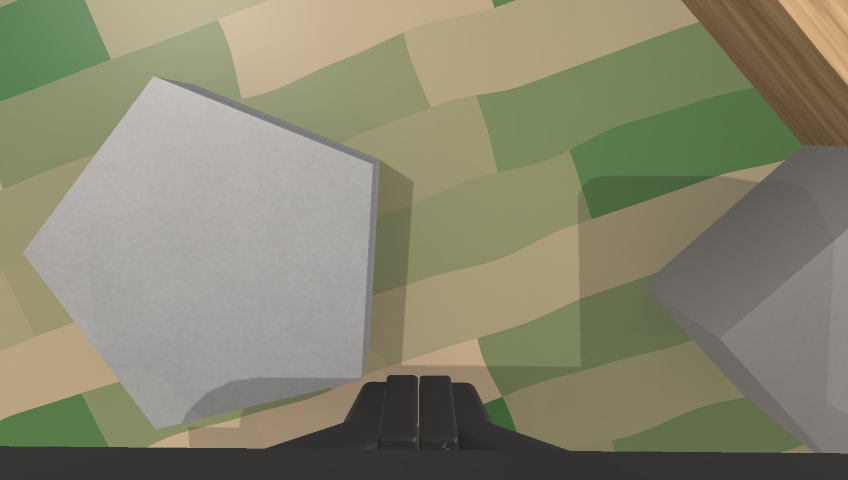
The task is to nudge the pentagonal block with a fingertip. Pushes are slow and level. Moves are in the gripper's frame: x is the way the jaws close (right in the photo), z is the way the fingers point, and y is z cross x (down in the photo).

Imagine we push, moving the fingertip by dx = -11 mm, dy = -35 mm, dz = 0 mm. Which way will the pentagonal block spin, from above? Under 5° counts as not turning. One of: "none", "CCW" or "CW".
CCW
